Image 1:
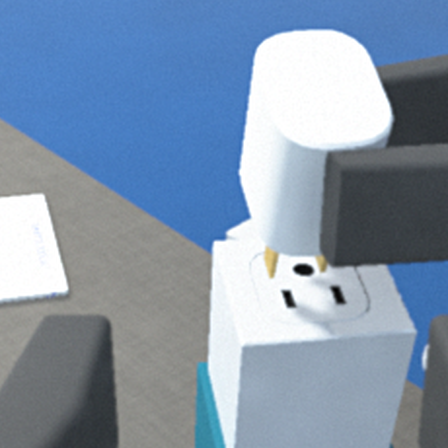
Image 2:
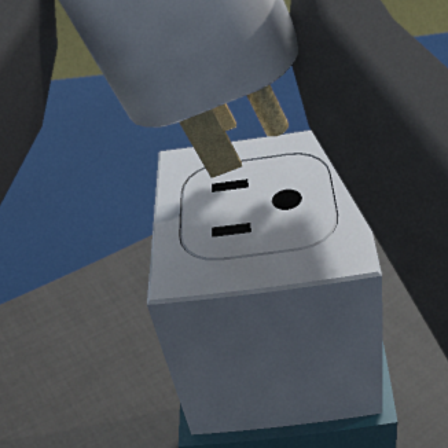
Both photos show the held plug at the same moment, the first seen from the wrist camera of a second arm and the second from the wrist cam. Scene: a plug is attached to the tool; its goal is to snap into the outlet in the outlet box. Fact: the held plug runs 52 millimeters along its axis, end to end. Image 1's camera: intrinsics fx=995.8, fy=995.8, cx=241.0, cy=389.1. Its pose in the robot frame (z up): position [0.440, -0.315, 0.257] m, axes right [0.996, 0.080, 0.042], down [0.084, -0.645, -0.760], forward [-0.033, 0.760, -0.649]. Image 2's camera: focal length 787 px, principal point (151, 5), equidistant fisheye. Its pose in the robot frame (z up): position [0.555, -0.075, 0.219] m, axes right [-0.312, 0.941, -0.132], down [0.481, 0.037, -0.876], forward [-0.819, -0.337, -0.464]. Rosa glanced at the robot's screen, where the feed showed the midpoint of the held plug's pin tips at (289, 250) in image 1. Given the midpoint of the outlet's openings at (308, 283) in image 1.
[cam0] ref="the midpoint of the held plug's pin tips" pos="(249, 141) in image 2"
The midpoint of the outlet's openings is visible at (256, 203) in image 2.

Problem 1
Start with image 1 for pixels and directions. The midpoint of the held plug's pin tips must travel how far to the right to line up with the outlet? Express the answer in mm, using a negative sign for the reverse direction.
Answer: 5.9

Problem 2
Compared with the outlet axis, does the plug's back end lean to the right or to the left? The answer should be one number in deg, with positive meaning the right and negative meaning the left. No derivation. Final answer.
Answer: 4

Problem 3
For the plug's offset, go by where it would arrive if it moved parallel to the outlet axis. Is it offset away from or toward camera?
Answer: Toward

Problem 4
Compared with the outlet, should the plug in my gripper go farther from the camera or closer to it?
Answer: It should go farther from the camera.

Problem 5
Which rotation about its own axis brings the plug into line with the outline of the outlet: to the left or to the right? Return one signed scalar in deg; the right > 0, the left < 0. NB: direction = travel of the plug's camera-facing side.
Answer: -3

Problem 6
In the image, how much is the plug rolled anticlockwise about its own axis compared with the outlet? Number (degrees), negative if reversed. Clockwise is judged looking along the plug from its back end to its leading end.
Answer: 3

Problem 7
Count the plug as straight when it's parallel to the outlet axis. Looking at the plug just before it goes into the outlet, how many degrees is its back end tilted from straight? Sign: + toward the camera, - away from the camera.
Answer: +14°

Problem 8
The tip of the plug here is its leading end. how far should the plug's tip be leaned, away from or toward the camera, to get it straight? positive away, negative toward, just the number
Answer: -14°

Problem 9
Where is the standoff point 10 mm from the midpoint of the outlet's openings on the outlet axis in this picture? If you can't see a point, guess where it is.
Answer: (312, 252)

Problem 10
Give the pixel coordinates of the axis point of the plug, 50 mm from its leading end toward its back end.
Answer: (322, 92)

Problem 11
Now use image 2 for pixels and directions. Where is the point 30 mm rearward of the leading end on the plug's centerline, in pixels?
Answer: (183, 15)

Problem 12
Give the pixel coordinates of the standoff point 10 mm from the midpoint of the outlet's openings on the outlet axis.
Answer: (249, 164)

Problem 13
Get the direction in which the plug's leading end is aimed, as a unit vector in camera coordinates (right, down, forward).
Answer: [0.44, 0.80, 0.40]

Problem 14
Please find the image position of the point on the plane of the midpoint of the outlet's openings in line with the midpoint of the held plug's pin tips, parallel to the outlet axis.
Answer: (256, 182)

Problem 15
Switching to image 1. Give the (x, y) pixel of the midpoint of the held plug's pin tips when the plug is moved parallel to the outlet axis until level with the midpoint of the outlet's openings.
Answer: (285, 284)
